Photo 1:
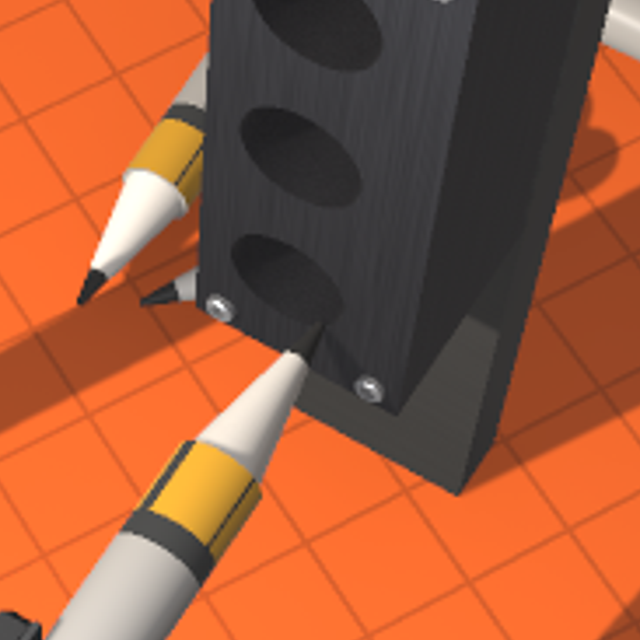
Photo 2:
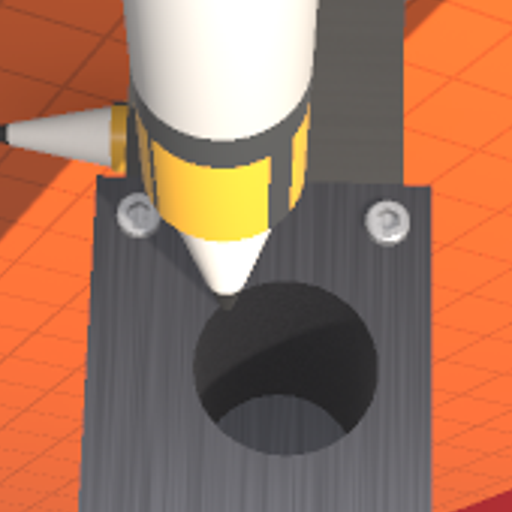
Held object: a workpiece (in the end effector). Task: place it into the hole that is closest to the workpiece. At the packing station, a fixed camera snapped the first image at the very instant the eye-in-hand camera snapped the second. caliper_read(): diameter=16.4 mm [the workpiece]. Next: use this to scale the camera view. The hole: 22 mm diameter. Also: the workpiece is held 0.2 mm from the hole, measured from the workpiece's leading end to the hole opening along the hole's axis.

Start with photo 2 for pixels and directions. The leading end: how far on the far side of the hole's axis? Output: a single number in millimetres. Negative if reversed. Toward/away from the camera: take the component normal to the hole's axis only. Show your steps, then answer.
Photo 2: leading end at [226, 304], hole at [285, 367]
Photo 1: leading end at [321, 325], hole at [287, 280]
Let g be the gap along the axis, d the offset away from photo 2's camera, and s the offset to the right in photo 2
s ≈ -7.3 mm
In photo 2 it looks 6.9 mm out along the axis: 0.35 g + 0.94 d + 0.05 s = 6.9
In photo 1 it looks 2.8 mm out along the axis: 0.88 g + 0.46 d + 0.12 s = 2.8
Solving: g = 0.2 mm, d = 7.7 mm
Answer: 7.7
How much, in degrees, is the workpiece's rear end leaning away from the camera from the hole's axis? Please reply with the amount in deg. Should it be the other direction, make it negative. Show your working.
If it were straight, the workpiece would be seen about 23° from end-on
It's seen about 25° from end-on
Its rear end leans 25 - 23 = 2° away from the camera, so its leading end points toward the camera
Answer: 2
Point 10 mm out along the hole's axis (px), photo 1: [255, 324]
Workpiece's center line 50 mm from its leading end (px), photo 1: [163, 554]
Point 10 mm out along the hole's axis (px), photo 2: [288, 336]
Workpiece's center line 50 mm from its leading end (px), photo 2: [221, 71]
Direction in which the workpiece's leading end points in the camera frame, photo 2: [-0.02, 0.28, 0.96]
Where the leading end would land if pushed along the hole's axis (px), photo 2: [226, 304]
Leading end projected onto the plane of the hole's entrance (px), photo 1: [321, 324]
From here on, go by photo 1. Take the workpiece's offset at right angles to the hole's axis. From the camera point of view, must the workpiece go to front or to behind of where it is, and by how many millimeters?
To front, 5.7 mm
